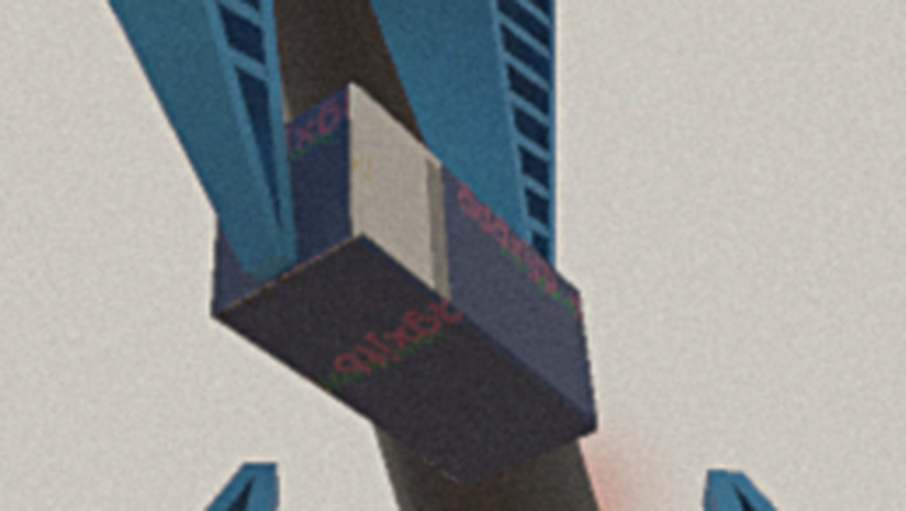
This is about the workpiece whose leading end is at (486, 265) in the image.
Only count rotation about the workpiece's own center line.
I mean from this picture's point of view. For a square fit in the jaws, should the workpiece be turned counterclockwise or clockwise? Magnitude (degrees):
Counterclockwise, 17 degrees
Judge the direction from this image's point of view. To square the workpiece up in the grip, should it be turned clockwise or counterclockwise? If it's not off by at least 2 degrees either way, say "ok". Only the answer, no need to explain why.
Counterclockwise
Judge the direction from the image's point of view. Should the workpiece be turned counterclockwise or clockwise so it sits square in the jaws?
Counterclockwise
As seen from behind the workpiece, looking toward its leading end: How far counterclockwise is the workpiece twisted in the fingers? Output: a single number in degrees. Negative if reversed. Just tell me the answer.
17
